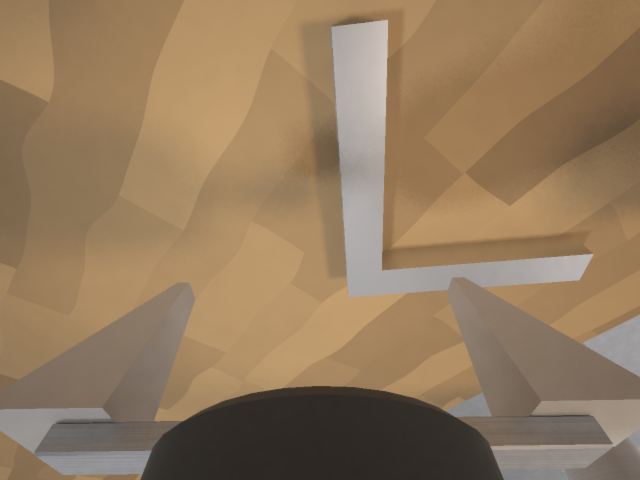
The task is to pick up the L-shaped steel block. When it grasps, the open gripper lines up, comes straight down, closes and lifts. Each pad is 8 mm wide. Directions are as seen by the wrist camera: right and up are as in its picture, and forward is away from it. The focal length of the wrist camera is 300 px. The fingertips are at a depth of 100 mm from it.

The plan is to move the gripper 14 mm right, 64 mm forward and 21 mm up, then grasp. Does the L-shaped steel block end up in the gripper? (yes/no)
yes

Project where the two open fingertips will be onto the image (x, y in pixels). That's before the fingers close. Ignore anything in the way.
[266, 232] and [423, 228]

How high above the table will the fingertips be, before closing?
7 mm
